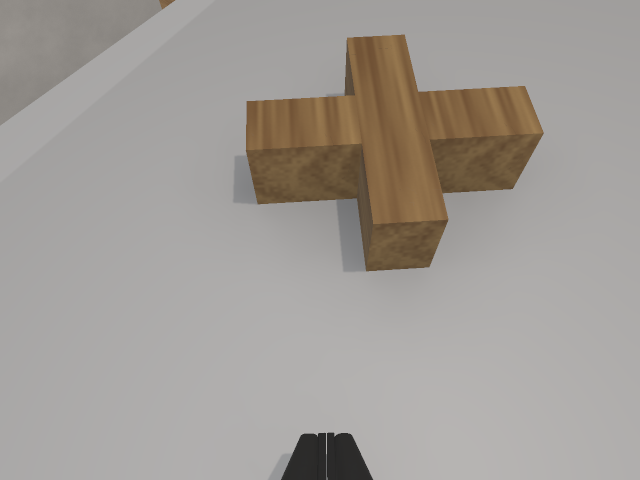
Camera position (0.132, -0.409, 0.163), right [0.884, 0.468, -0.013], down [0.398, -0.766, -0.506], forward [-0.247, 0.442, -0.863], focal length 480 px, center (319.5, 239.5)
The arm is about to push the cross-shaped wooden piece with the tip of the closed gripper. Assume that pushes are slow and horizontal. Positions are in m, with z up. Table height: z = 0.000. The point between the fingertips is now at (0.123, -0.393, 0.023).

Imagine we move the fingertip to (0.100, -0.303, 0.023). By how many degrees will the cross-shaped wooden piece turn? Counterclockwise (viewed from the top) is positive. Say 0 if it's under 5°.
0

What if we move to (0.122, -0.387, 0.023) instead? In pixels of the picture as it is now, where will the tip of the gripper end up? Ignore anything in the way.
(329, 421)

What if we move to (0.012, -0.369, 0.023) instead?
(73, 217)
